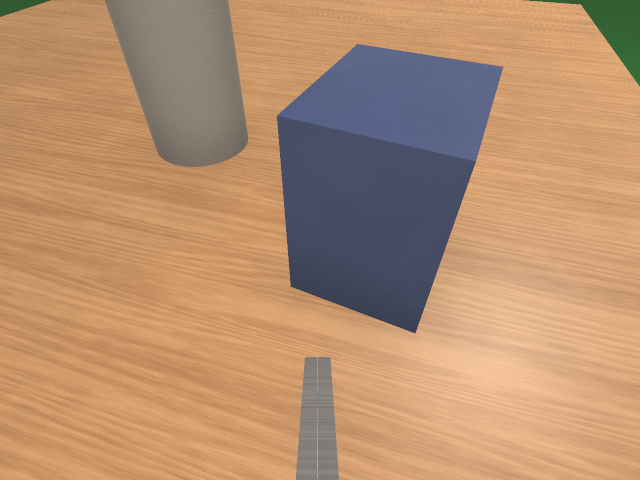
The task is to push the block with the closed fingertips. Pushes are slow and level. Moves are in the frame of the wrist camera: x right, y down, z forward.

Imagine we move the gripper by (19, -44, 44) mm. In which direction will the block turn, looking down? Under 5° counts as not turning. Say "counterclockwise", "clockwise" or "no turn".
clockwise
